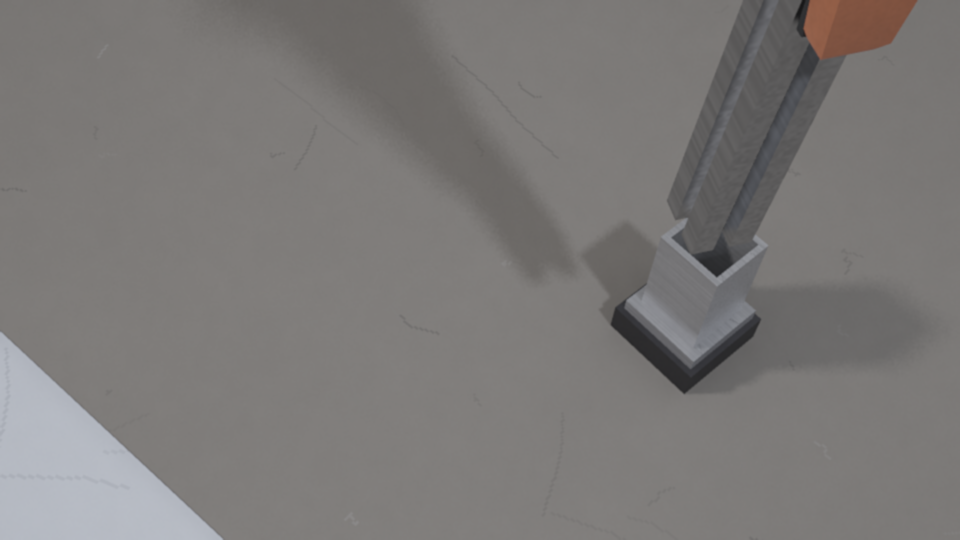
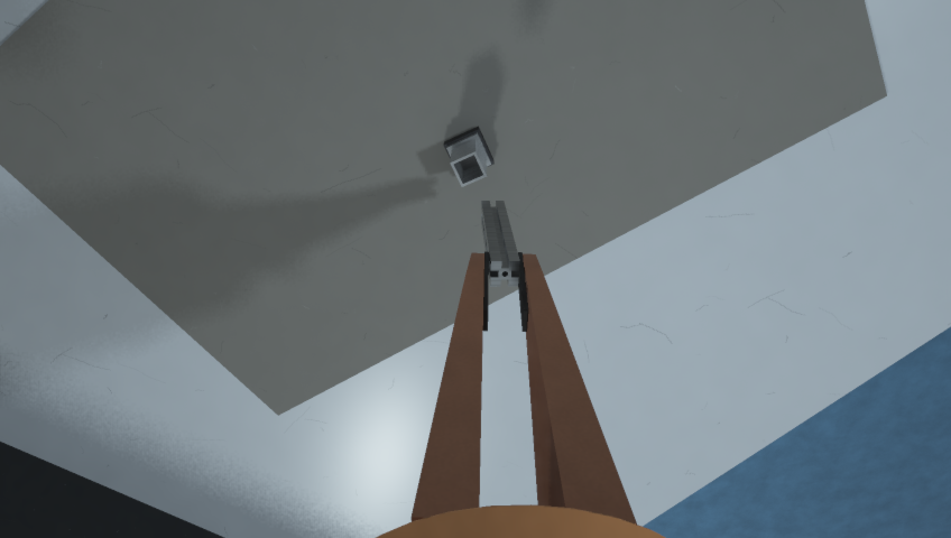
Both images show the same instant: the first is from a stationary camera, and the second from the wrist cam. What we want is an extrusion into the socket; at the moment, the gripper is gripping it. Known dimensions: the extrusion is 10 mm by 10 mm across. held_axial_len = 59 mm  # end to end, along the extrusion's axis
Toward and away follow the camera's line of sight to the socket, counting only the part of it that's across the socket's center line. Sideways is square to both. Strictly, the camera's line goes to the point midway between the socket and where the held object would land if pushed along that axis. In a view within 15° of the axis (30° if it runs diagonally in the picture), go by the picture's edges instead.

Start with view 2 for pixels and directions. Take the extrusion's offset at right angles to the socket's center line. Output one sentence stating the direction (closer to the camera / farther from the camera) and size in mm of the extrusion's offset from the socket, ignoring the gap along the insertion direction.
The extrusion is 11.4 mm farther from the camera.

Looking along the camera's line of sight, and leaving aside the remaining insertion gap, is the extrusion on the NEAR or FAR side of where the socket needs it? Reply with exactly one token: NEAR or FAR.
FAR

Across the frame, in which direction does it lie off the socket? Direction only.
right

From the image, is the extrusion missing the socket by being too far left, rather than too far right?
No

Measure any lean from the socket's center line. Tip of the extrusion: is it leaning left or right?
Left.

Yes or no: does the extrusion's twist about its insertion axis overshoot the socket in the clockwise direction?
Yes

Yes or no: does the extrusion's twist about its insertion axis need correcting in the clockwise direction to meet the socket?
No
